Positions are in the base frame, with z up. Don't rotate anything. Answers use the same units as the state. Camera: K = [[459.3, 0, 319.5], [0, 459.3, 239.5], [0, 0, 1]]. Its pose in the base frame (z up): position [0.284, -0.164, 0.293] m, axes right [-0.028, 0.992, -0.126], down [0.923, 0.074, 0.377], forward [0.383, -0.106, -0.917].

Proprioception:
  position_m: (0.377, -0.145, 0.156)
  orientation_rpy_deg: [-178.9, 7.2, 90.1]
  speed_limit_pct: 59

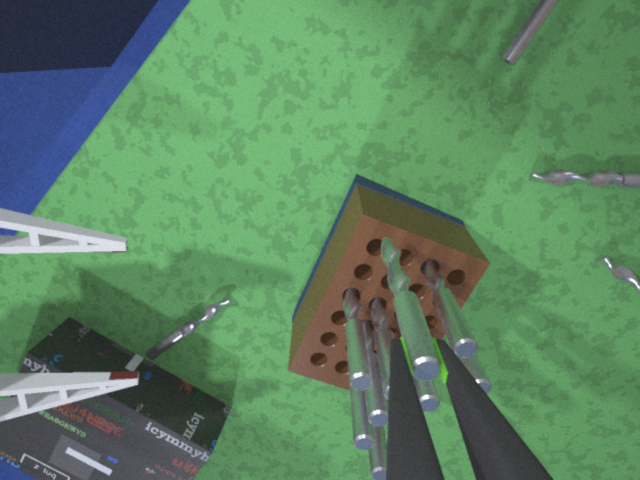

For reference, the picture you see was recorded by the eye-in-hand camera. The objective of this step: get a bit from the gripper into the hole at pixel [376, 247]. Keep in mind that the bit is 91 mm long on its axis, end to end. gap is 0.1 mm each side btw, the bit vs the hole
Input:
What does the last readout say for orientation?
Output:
[-178.9, 7.2, 90.1]

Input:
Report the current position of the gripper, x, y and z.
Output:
(0.377, -0.145, 0.156)

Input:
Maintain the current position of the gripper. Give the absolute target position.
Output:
(0.377, -0.145, 0.156)

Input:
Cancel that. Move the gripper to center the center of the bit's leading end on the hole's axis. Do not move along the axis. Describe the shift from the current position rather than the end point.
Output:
(0.008, -0.004, 0.000)
